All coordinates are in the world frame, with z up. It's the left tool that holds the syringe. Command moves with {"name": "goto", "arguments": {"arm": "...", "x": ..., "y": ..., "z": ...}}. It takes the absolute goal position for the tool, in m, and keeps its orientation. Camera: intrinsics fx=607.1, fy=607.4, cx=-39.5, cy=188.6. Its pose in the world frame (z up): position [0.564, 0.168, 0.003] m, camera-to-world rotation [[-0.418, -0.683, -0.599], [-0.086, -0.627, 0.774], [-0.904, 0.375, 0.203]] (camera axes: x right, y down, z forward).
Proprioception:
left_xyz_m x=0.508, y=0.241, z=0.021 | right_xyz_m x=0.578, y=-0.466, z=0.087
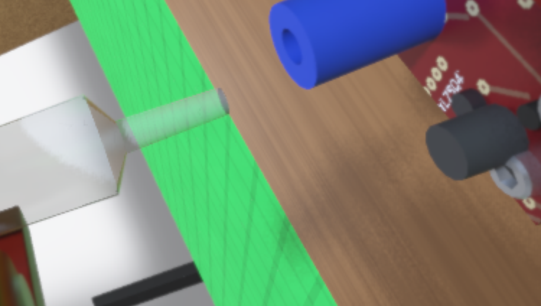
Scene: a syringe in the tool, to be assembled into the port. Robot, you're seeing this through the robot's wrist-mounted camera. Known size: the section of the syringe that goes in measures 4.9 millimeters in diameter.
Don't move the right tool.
{"name": "goto", "arguments": {"arm": "right", "x": 0.578, "y": -0.466, "z": 0.087}}
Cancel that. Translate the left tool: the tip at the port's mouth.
{"name": "goto", "arguments": {"arm": "left", "x": 0.510, "y": 0.244, "z": 0.010}}
